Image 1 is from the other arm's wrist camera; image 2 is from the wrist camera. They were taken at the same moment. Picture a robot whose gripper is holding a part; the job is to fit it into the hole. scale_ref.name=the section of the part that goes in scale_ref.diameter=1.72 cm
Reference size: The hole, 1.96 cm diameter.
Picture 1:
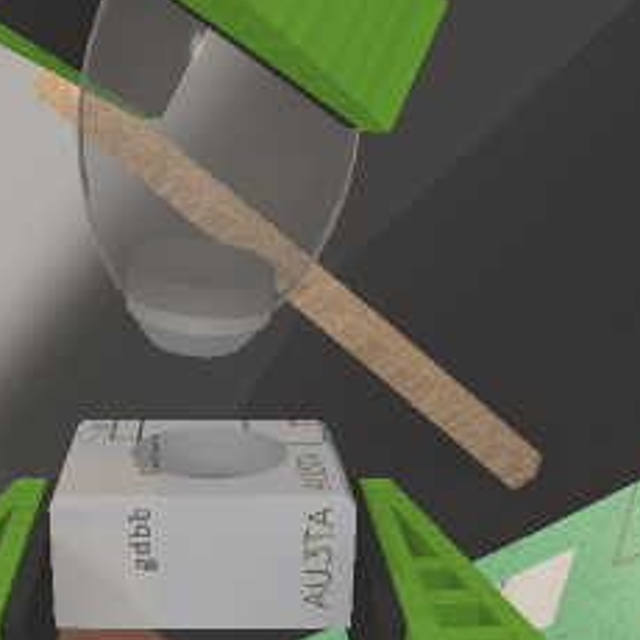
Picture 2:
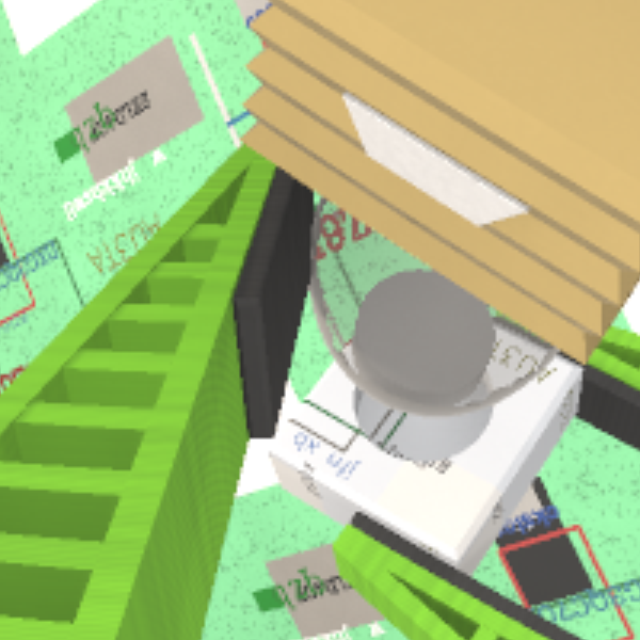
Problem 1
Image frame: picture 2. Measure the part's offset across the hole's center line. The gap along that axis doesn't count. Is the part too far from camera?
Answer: No

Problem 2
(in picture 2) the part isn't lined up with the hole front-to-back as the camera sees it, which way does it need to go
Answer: back, away from the camera

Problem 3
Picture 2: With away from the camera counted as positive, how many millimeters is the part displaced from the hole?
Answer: -1.8 mm

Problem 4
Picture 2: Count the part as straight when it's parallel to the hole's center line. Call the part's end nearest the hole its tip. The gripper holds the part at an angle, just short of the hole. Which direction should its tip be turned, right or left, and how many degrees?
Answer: Right, 11 degrees

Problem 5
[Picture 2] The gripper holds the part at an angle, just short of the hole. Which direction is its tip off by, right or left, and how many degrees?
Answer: Left, 11 degrees

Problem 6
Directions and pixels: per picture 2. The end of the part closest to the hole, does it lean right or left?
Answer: It leans left.

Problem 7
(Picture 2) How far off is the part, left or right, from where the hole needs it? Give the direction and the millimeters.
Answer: 0.7 mm left

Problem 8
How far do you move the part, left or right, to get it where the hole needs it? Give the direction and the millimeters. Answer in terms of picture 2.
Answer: 0.7 mm right
